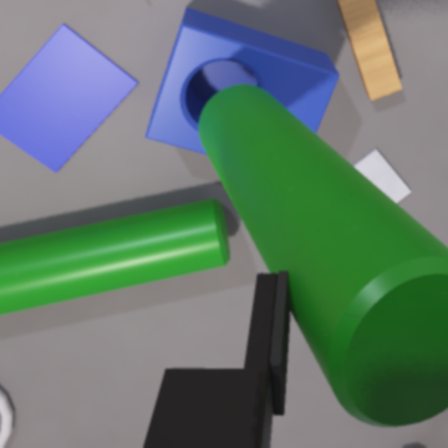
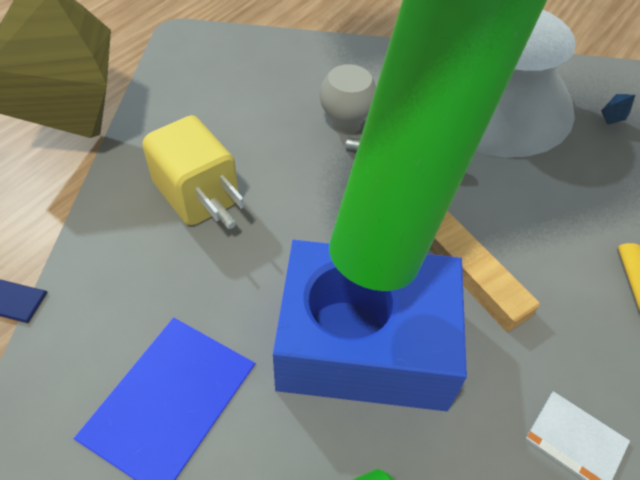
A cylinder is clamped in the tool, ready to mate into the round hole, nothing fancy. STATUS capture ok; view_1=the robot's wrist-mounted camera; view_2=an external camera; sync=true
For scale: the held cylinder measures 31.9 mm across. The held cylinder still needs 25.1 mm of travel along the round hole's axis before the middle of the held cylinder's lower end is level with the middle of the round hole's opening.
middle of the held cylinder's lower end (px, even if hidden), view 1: (239, 124)
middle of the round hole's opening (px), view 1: (224, 99)
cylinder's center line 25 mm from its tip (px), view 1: (256, 145)
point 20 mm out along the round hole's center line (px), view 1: (224, 117)
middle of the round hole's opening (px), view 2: (351, 297)
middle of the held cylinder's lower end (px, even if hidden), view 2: (372, 258)
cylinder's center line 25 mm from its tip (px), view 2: (393, 205)
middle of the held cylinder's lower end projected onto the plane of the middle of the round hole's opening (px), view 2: (365, 296)
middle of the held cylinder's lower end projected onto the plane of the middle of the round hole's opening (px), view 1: (237, 100)

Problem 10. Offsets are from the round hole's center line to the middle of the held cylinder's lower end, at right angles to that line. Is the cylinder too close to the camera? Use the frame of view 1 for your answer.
No.

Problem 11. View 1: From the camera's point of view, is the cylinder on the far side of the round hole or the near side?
The far side

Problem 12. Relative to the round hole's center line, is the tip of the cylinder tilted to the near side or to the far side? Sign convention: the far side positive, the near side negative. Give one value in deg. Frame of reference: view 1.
5
